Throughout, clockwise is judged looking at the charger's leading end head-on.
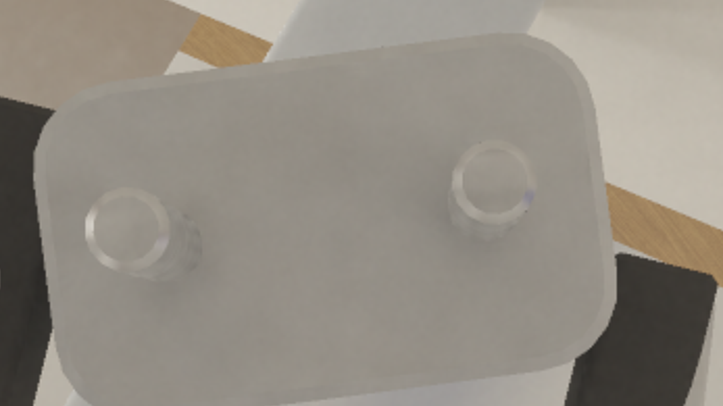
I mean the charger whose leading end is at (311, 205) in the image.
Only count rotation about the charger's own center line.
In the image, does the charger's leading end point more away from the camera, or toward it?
toward
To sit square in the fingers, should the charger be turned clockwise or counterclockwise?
clockwise
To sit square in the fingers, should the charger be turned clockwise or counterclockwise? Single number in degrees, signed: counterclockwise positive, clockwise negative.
-21
